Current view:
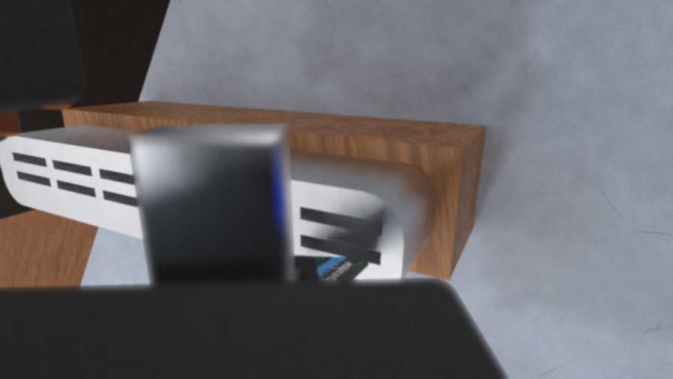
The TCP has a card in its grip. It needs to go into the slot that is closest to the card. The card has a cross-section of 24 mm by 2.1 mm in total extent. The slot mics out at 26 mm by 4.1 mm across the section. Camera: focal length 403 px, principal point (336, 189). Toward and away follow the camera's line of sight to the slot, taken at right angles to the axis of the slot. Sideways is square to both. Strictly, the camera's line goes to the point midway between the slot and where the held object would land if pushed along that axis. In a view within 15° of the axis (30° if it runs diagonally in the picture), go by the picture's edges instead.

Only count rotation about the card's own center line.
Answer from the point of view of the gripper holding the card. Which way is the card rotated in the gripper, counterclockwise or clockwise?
counterclockwise

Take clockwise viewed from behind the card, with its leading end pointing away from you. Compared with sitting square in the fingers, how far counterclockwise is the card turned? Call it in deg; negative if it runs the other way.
8

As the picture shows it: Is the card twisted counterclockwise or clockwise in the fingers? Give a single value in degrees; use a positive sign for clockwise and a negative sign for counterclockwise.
-8

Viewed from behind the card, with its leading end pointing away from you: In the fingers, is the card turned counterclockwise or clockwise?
counterclockwise
